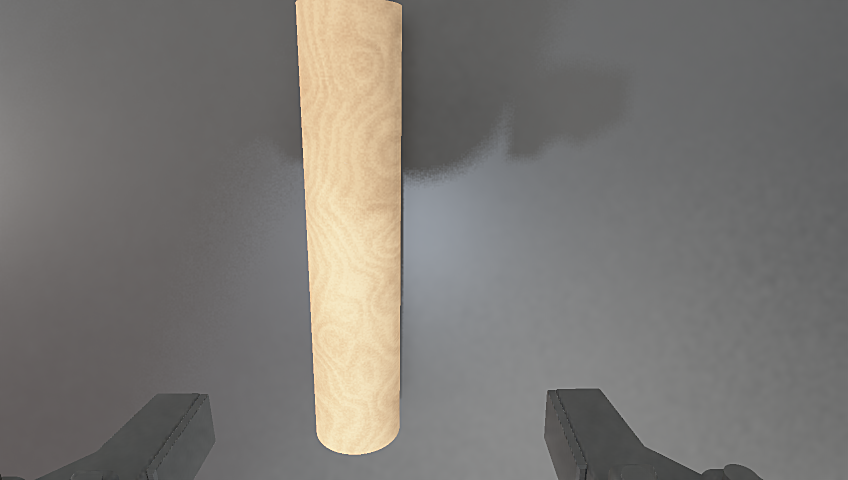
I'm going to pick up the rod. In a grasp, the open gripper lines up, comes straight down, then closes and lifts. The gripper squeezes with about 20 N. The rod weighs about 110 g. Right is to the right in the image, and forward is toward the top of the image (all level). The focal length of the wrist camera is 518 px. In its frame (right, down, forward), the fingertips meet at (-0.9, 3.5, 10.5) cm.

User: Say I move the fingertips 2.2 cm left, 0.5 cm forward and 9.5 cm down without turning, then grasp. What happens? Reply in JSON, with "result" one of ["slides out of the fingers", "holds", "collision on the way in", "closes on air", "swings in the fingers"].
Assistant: {"result": "slides out of the fingers"}

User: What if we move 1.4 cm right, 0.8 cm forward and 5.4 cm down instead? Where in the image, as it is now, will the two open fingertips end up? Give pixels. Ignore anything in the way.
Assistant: (328, 281) and (554, 278)

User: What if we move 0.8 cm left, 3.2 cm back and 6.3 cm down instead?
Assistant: (272, 384) and (472, 381)

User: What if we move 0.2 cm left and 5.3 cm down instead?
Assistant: (275, 309) and (499, 306)

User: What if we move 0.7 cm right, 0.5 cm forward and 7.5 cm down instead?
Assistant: (318, 266) and (516, 263)

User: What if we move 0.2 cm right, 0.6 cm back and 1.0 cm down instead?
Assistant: (243, 413) and (543, 410)

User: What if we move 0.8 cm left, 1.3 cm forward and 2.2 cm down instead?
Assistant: (207, 312) and (491, 308)

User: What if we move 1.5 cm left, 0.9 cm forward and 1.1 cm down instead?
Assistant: (157, 350) and (465, 346)

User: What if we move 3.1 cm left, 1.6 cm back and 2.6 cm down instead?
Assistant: (140, 407) and (398, 404)
